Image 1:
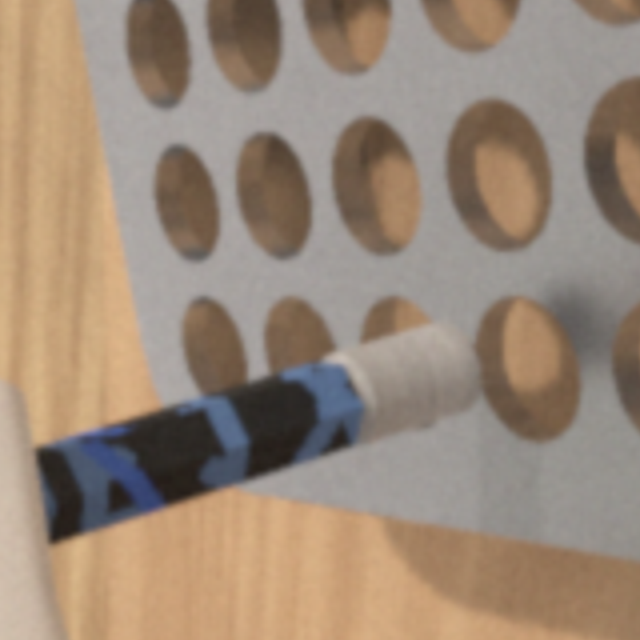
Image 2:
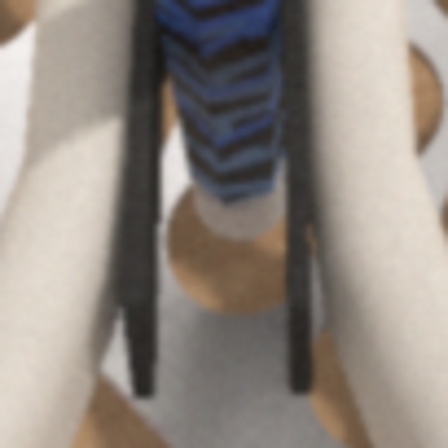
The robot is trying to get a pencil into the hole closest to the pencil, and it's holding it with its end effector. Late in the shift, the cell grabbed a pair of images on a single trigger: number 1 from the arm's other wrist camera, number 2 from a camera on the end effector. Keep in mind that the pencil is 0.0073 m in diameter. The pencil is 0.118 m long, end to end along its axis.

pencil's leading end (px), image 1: (458,364)
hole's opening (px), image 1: (526,370)
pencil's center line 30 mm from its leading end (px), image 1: (127,469)
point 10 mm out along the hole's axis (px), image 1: (422,403)
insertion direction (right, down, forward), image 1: [0.90, -0.28, 0.34]
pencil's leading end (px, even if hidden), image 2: (241,194)
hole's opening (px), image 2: (240,237)
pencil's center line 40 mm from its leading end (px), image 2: (224,38)
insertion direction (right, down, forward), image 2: [0.01, 0.43, 0.90]
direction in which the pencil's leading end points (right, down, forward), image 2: [0.01, 0.42, 0.91]
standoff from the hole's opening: 5.1 mm
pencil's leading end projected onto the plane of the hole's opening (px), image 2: (243,209)
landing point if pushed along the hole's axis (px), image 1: (510,348)
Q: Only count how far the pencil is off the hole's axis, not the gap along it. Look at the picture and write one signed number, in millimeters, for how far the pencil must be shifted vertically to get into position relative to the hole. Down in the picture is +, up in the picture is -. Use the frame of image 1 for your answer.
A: +2.0 mm
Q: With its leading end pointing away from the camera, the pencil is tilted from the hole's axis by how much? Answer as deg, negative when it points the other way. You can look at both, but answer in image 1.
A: 0
